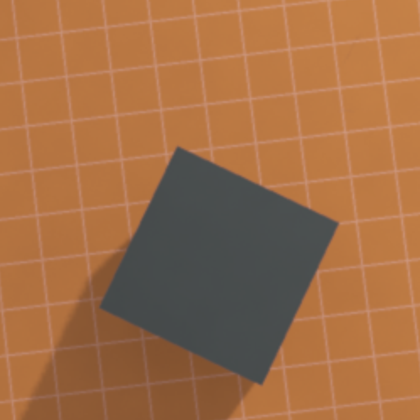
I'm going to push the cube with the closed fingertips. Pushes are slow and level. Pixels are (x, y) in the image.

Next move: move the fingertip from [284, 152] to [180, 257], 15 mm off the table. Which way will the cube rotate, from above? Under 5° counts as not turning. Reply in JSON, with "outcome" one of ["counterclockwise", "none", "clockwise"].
{"outcome": "counterclockwise"}
